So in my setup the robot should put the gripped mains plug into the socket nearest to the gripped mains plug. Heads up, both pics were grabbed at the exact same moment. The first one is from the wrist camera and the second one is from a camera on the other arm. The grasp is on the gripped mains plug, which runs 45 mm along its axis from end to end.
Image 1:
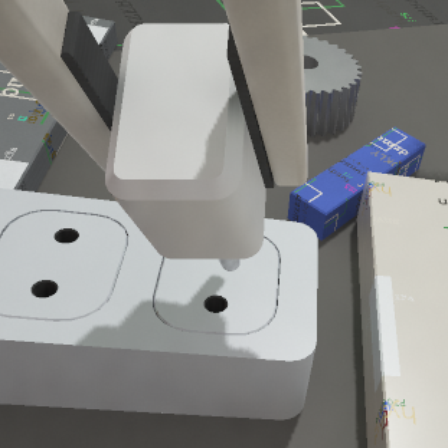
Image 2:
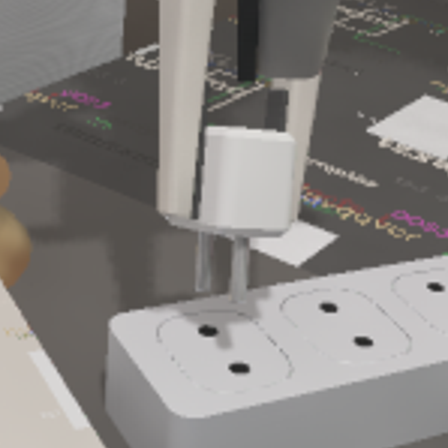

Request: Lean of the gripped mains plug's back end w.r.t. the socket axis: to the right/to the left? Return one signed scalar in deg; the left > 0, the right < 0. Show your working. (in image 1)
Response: Tip at (233, 227)
30 mm back along its center line: (199, 151)
If it were straight, that would be at (234, 110)
The difference has a component of 34.5 px to the left
At about 5.37 px/mm, that's 34.5 / 5.37 = 6.4 mm
Its back end leans asin(6.4 / 30) = 12° that way, so its tip points to the right
Final answer: 12

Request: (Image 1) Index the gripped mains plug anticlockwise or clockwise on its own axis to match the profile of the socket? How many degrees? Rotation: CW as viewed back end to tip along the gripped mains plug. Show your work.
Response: Across its tip, its midline runs from (224, 227) to (242, 227)
Matched to the socket, that would run from (224, 227) to (242, 227)
So it's rolled about 0°
Final answer: 0 degrees

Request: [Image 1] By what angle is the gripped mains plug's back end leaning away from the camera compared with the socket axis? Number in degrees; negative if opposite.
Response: -21

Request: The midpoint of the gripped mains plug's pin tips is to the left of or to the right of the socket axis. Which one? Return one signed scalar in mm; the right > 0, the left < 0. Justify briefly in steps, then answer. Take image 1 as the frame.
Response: Tip at (233, 227), socket at (220, 276)
Gap along the axis ≈ 17.7 mm
Pushed straight in, it lands at (233, 278)
Its miss has a component of 13.2 px to the right
Scale that way ≈ 3.89 px/mm
Offset = 13.2 / 3.89 = 3.4 mm
Final answer: 3.4

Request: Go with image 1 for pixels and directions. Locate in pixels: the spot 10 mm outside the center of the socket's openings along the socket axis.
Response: (219, 249)

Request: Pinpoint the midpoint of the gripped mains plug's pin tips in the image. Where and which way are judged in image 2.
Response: (219, 296)

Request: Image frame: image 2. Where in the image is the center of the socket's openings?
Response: (223, 349)

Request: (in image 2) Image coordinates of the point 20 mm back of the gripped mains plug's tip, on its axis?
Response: (225, 221)

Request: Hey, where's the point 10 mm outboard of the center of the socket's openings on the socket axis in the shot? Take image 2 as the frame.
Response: (227, 318)

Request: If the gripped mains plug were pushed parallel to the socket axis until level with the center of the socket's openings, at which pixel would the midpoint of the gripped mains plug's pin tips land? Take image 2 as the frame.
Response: (212, 351)

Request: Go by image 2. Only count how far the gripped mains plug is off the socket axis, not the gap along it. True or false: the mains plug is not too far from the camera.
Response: True

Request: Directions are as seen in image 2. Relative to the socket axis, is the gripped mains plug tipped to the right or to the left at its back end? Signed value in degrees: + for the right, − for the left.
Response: -3

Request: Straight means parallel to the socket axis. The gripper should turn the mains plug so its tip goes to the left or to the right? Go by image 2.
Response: So the tip goes to the left.

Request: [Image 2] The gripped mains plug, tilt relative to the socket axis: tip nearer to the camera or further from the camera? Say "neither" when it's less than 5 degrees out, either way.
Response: Nearer

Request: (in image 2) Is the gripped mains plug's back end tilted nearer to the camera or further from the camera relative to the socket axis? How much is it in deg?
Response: 24 degrees further
